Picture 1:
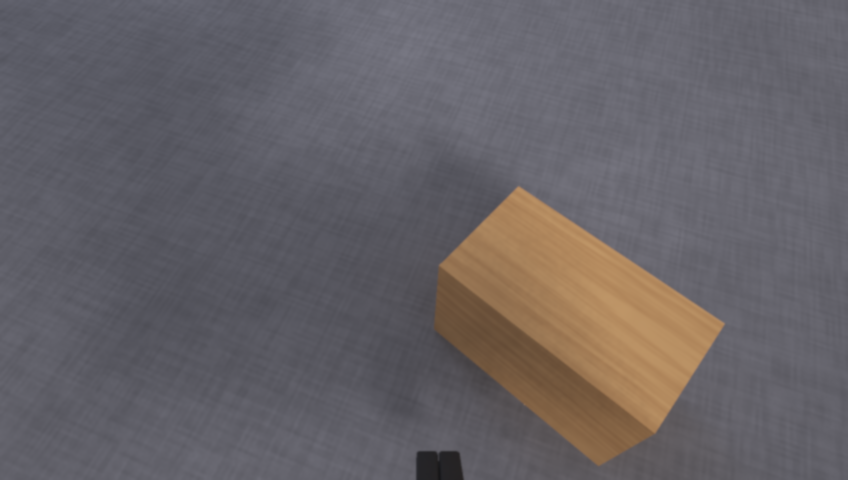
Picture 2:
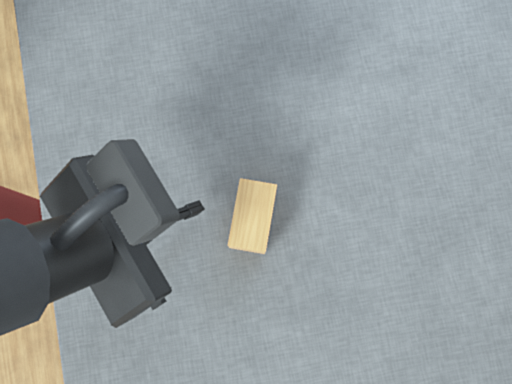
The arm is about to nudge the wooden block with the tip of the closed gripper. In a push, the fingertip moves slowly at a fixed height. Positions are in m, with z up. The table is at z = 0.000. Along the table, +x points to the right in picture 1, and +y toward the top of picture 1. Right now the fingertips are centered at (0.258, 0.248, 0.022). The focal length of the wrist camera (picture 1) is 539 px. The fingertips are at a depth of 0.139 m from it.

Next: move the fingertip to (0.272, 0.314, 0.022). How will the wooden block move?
It slides, and turns clockwise by about 35° (seen from above).
